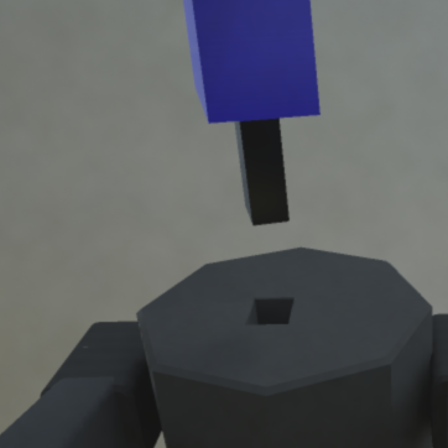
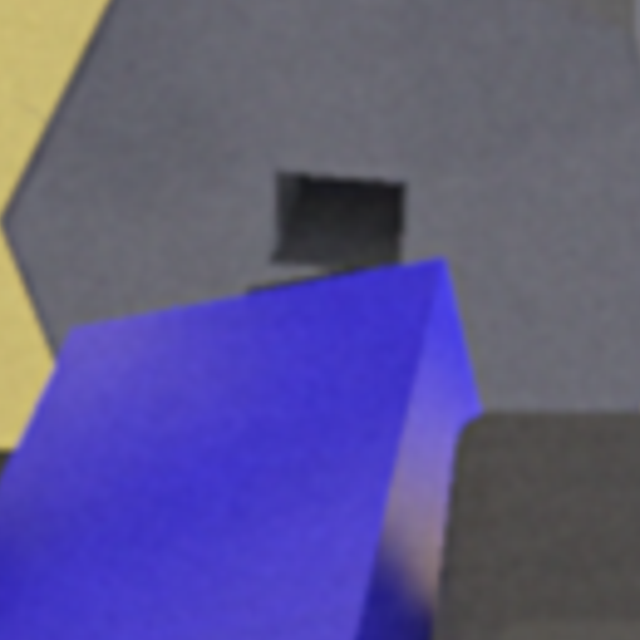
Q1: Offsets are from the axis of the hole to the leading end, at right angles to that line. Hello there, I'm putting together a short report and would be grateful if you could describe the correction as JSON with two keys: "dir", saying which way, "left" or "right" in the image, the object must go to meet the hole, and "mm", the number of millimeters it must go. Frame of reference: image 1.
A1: {"dir": "left", "mm": 0.7}

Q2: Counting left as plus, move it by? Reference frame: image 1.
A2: 0.7 mm

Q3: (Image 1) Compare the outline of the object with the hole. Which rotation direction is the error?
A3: Counterclockwise

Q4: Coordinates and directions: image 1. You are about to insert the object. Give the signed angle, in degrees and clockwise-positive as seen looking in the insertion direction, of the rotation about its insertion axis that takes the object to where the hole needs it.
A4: +17°

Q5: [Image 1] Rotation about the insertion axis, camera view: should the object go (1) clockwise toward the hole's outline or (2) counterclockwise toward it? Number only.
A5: 1
